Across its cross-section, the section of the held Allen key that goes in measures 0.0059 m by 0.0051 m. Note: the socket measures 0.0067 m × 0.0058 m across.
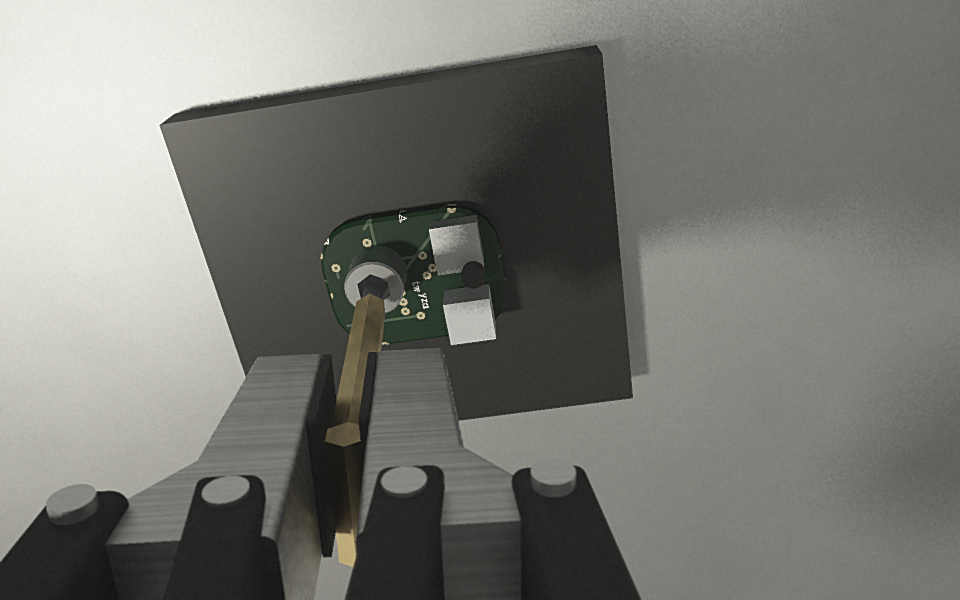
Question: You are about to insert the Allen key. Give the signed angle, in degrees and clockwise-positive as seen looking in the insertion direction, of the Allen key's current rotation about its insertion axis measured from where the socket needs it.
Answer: +8°

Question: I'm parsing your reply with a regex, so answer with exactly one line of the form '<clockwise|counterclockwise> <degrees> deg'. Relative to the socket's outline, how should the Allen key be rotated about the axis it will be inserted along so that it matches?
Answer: counterclockwise 8 deg

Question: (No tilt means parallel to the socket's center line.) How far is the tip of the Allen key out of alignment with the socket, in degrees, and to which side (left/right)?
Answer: 2 degrees, left

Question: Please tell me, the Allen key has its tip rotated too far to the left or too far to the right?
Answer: Too far to the left.

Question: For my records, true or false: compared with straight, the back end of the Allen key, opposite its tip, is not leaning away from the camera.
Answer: True

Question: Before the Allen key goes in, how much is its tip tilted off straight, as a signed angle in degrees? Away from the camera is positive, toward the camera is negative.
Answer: +5°

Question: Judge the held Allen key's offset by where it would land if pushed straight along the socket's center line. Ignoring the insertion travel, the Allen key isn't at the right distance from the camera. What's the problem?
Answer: It's too far from the camera.

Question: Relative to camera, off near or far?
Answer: Far
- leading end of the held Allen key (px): [371, 307]
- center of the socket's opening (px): [373, 289]
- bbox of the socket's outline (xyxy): [357, 274, 390, 304]
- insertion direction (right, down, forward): [0.00, -0.46, 0.89]
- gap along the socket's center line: 5.7 mm
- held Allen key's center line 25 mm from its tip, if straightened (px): [351, 380]
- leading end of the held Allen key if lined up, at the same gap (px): [370, 303]
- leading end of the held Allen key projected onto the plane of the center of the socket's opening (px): [374, 293]
